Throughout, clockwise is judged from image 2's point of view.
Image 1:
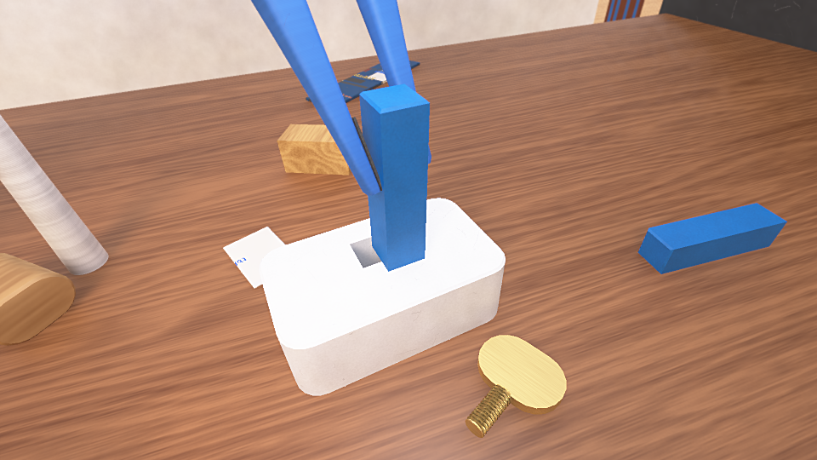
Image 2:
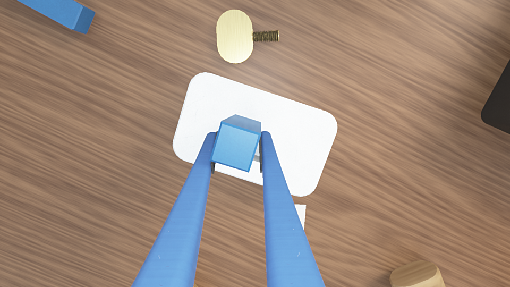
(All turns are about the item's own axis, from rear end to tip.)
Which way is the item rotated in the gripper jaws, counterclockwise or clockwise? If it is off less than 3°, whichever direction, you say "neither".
clockwise
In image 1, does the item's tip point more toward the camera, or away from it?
away
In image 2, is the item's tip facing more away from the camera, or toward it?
away
